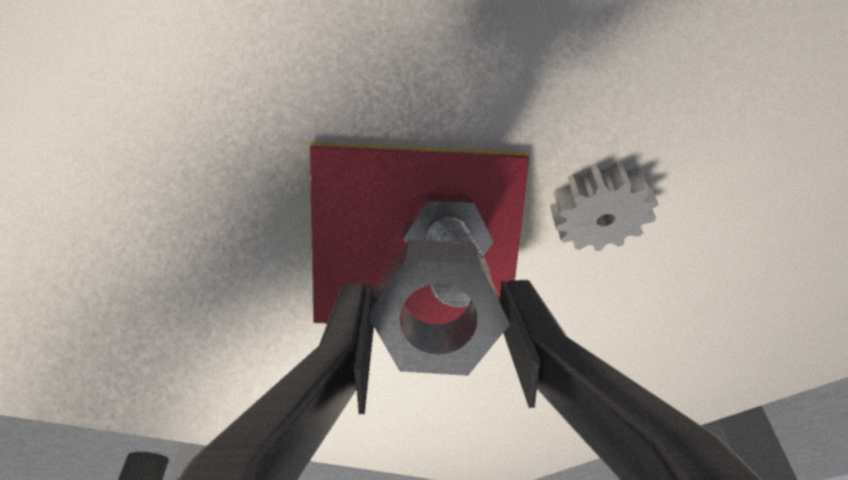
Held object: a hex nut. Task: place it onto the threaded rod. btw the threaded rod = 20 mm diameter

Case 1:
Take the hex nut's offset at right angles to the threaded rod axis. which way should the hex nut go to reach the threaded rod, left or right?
right

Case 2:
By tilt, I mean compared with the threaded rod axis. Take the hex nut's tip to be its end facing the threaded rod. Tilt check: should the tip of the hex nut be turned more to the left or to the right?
left

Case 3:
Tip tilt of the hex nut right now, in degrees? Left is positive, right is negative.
-2°

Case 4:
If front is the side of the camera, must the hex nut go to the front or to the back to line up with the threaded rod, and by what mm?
To the back, 2.4 mm.

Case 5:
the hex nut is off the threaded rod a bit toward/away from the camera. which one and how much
toward, 2.4 mm
